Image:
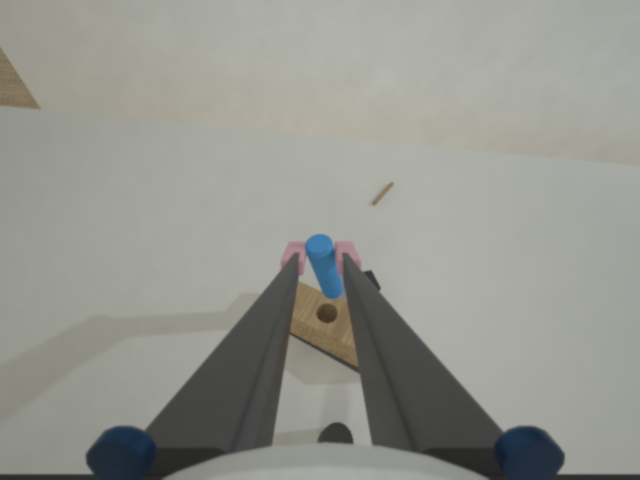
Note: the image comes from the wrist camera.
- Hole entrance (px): (327, 312)
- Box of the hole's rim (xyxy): [316, 303, 337, 323]
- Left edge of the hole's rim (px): (316, 311)
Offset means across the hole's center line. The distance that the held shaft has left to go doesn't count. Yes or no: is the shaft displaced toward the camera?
No
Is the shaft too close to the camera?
No.
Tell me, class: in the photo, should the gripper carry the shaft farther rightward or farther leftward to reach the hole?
It should carry it farther leftward.
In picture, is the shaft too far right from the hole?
Yes
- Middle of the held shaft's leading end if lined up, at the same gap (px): (328, 301)
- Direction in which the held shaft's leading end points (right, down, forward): [0.17, 0.57, 0.81]
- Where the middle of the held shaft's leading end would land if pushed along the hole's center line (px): (331, 301)
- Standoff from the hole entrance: 16.6 mm
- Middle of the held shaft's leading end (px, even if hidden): (332, 290)
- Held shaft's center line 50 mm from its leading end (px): (321, 255)
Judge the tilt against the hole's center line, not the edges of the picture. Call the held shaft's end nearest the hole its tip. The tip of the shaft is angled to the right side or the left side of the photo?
It is angled to the right side.
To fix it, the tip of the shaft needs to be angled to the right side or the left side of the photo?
It needs to be angled to the left side.
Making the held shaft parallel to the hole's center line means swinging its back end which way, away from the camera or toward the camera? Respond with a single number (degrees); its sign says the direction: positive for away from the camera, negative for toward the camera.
+12
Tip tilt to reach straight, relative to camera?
12° toward the camera.
